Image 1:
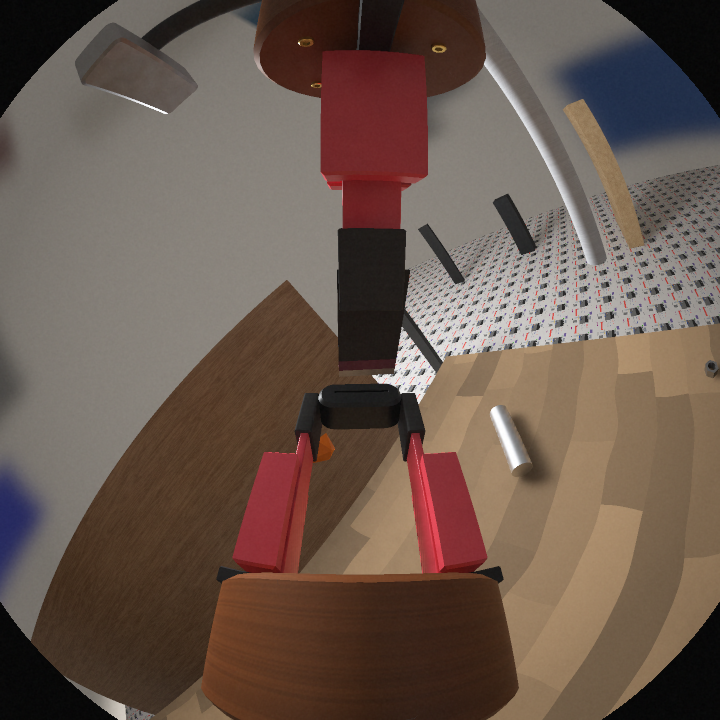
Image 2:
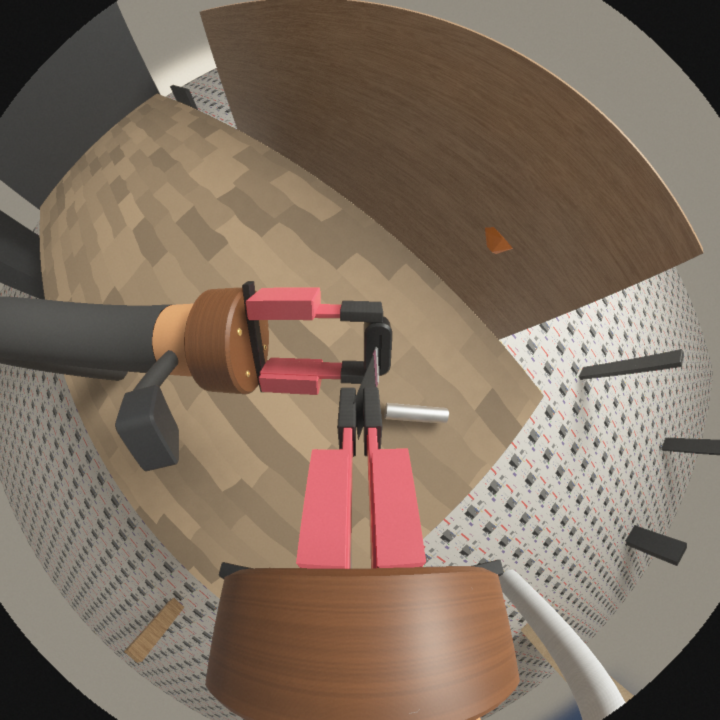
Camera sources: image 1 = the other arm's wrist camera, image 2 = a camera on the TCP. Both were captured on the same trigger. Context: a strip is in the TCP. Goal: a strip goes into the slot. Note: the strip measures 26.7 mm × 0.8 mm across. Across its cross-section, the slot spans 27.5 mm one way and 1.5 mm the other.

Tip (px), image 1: [366, 374]
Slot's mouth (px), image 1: [361, 391]
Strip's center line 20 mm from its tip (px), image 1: [369, 342]
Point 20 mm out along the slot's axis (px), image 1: [361, 356]
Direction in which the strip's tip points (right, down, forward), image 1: [-0.04, 0.73, 0.69]
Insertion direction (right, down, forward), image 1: [0.00, 0.88, 0.48]
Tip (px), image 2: [377, 364]
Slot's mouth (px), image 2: [380, 353]
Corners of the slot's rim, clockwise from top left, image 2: [379, 335], [381, 335], [380, 369], [378, 369]
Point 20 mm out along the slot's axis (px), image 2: [382, 368]
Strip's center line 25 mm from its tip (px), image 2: [369, 387]
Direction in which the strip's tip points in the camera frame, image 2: [0.25, -0.52, 0.82]
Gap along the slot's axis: 11 mm
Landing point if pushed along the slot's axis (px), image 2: [376, 356]
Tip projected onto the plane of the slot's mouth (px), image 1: [366, 393]
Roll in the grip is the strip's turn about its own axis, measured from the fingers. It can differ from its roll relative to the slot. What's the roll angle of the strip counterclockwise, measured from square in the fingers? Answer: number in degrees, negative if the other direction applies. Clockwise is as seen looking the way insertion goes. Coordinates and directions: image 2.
4
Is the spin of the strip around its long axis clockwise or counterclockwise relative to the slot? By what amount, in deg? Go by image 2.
4 degrees counterclockwise
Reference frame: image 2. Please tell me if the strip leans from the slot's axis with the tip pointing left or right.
Right
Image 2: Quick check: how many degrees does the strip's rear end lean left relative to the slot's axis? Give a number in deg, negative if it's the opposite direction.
15
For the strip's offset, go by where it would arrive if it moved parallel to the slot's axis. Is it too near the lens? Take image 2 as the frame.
No
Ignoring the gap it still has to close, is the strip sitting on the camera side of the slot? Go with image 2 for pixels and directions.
No
